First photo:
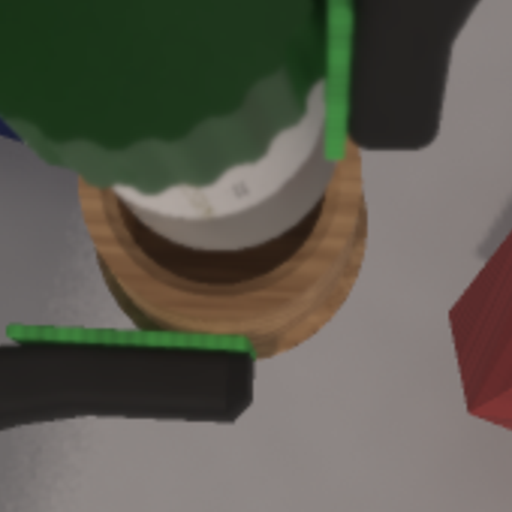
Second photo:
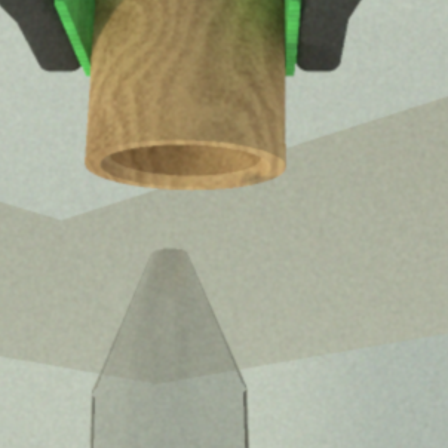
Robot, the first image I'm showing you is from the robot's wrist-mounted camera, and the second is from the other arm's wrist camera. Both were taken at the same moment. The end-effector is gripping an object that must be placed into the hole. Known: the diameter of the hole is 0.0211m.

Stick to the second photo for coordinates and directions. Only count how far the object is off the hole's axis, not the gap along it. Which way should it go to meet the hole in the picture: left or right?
Right
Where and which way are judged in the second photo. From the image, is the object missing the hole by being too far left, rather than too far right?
Yes
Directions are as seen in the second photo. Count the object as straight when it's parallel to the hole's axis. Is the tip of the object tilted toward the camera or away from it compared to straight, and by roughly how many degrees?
Away from the camera, 6°
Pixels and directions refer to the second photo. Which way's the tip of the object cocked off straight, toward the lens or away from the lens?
Away
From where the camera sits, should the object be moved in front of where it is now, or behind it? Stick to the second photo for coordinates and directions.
in front
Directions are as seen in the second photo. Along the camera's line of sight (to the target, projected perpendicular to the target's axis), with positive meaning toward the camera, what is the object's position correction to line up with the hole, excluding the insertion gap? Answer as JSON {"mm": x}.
{"mm": 3.5}
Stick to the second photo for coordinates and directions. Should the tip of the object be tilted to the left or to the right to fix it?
The tip should be tilted to the right.
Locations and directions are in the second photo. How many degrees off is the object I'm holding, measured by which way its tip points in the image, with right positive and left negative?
-2°
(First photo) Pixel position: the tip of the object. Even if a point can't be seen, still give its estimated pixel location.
[250, 180]
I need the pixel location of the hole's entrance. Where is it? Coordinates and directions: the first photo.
[220, 176]
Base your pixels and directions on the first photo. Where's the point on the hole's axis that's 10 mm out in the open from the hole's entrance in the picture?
[216, 157]
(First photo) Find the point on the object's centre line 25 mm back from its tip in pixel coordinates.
[211, 112]
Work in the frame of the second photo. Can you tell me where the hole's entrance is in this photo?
[185, 167]
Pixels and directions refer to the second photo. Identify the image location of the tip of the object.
[169, 253]
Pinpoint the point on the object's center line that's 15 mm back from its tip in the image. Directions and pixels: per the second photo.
[169, 365]
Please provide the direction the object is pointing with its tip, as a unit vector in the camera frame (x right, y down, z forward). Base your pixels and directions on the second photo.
[-0.05, -0.88, 0.47]
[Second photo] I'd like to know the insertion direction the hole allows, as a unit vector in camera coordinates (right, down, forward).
[0.00, -0.93, 0.37]
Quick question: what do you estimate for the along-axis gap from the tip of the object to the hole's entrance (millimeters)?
11.4
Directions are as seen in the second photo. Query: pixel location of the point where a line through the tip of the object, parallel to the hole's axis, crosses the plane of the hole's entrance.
[171, 173]
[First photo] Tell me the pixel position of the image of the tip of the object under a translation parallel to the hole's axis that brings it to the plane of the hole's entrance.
[252, 200]
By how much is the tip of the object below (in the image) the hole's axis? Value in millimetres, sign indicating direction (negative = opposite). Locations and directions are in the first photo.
2.4
